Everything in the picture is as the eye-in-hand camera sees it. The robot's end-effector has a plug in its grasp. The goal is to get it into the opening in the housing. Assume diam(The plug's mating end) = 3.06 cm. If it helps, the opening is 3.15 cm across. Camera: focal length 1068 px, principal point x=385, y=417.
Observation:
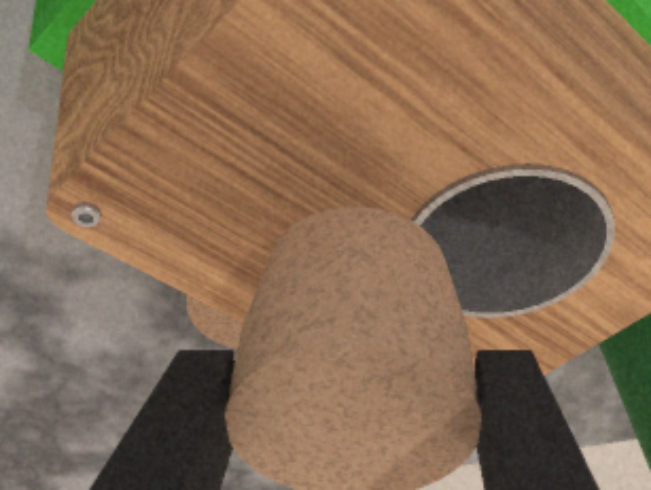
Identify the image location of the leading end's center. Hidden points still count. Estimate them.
x=357, y=274
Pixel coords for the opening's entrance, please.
x=508, y=249
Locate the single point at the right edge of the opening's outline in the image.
x=606, y=233
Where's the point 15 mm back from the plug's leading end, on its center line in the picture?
x=355, y=355
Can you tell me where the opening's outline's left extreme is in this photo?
x=410, y=265
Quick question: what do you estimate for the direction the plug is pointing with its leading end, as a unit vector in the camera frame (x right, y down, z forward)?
[0.00, -0.80, 0.60]
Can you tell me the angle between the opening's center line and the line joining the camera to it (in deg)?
49
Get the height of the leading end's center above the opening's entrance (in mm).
14
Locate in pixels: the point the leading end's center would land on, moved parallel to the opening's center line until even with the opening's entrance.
x=350, y=205
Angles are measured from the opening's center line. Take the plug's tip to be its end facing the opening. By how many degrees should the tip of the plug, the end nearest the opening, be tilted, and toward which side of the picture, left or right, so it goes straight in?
5° to the left
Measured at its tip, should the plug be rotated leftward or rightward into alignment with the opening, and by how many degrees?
Leftward, 5°
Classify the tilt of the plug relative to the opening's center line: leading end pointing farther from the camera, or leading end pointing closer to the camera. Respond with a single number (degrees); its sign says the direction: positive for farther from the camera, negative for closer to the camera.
4
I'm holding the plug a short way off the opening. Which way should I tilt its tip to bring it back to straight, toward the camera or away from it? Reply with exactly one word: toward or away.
toward
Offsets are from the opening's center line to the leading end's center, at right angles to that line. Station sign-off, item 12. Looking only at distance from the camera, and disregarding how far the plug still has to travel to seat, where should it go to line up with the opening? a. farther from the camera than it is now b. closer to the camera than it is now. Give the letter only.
a
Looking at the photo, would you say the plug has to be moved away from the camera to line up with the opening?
Yes
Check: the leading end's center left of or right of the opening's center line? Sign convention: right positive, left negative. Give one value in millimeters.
-23
